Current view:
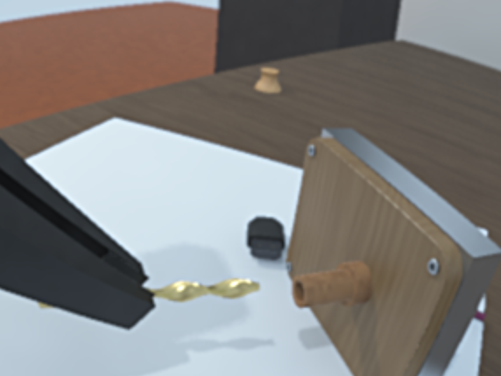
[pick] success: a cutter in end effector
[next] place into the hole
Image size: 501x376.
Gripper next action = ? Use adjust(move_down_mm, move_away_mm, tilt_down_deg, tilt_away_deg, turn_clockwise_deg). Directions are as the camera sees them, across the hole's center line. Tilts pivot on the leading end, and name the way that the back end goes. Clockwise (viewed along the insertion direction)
adjust(3.3, 2.6, 4, -11, 0)
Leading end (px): (258, 286)
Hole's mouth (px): (298, 292)
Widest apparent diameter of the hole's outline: 21 px
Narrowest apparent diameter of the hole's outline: 9 px
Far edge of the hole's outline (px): (294, 292)
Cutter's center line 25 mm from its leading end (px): (173, 292)
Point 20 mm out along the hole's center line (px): (239, 300)
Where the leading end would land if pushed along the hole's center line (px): (301, 280)
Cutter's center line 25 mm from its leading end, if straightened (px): (176, 297)
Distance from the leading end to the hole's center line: 4 mm
